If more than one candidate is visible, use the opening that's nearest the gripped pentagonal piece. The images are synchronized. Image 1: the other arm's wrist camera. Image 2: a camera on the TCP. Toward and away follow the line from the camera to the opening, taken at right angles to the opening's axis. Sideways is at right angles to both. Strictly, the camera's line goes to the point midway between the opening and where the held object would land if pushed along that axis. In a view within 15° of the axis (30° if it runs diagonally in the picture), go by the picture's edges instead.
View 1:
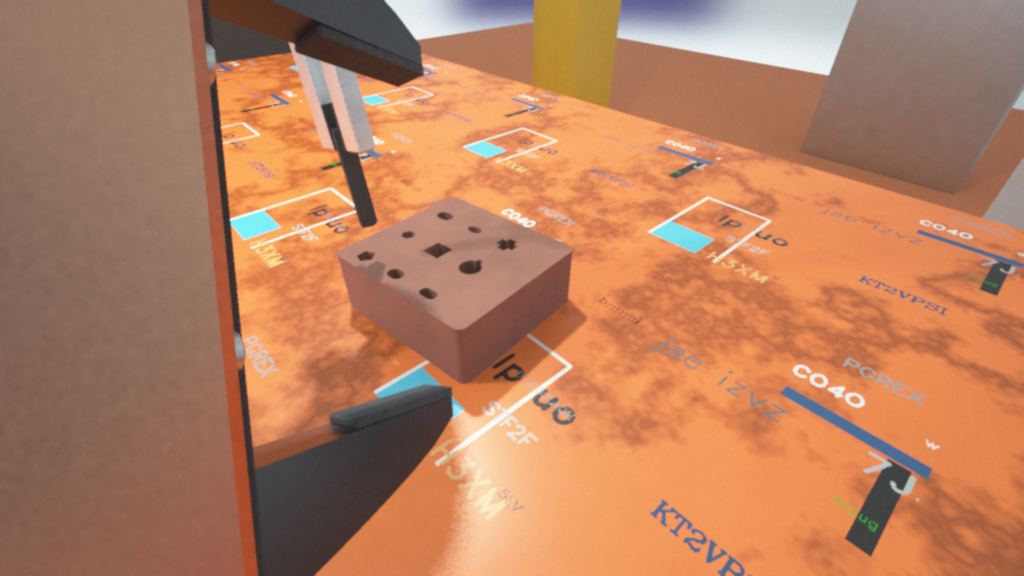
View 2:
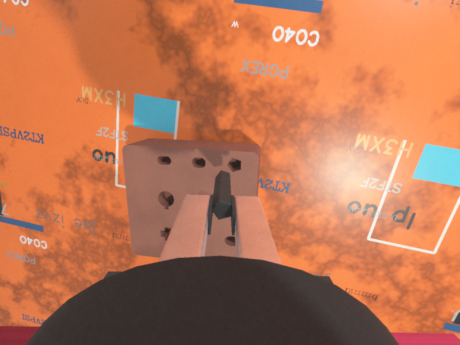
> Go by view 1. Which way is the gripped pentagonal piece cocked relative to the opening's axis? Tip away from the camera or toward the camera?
Toward
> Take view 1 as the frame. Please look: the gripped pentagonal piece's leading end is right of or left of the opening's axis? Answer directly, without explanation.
Right
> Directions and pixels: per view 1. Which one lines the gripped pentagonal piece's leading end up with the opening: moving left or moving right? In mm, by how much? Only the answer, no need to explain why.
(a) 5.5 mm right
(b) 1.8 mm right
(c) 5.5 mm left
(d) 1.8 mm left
c
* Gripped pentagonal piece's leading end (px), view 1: (368, 224)
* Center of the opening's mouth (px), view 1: (366, 256)
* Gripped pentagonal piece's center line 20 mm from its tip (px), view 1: (359, 192)
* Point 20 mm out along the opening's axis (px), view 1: (359, 228)
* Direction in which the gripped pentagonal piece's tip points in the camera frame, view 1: [0.12, 0.85, 0.51]
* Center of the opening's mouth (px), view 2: (234, 165)
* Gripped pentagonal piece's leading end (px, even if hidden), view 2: (223, 177)
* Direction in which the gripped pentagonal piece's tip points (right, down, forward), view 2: [-0.01, -0.30, 0.95]
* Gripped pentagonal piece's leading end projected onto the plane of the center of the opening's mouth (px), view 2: (228, 169)
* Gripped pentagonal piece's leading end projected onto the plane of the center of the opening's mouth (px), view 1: (375, 256)
